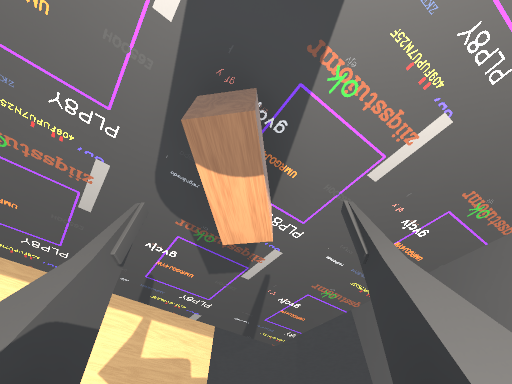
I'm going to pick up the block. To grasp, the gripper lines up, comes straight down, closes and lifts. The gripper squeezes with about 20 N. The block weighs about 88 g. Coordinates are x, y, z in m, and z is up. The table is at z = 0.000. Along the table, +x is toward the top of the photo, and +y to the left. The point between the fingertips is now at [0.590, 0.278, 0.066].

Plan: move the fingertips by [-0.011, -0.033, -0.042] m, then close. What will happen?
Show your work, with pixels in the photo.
Open fingertips: [224, 179] and [371, 177]
Their height above the table: 0.024 m
Way in: a finger hits the block at [217, 189].
Answer: A finger hits the block on the way in.

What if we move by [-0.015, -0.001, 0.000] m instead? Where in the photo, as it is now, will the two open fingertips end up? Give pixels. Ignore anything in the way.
[155, 227] and [336, 226]

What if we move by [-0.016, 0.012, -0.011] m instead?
[141, 215] and [309, 214]
